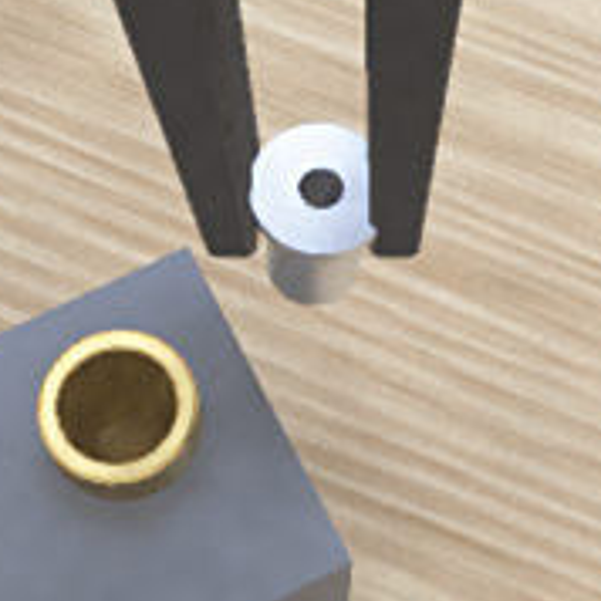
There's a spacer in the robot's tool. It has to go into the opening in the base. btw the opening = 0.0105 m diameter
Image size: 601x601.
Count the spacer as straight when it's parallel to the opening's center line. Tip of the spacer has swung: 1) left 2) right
1

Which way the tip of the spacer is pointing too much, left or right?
It points too much to the left.

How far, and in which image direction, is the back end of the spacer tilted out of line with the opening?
3° to the right

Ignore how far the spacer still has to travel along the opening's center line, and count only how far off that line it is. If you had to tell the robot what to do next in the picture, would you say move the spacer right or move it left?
I'd say move it left.

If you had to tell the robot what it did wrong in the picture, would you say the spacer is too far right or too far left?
I'd say it's too far right.

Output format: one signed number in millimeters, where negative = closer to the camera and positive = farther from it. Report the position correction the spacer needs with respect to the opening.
-10
